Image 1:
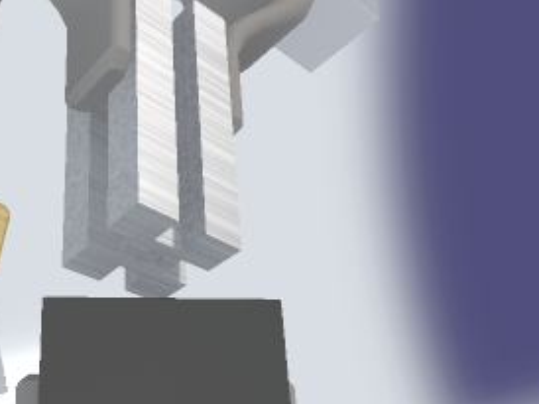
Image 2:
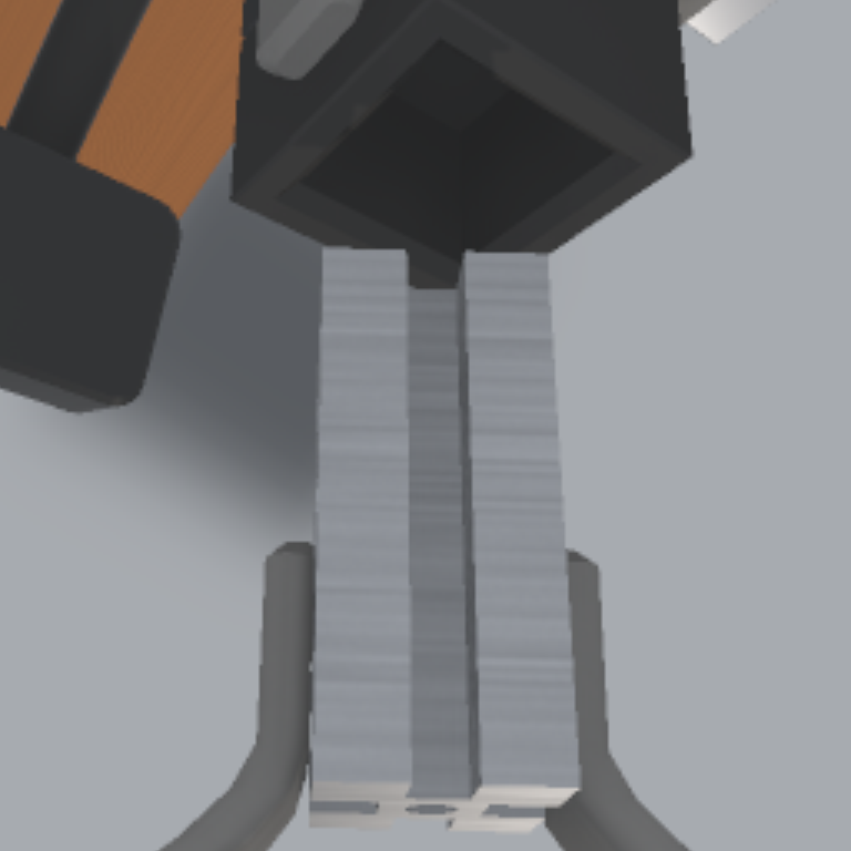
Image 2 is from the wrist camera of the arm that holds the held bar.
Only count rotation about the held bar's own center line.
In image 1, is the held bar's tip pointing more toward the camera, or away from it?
toward

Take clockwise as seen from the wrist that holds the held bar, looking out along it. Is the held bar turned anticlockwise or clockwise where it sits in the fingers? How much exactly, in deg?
0.9° clockwise

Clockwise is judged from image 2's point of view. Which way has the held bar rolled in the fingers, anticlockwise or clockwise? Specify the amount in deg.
0.9° clockwise
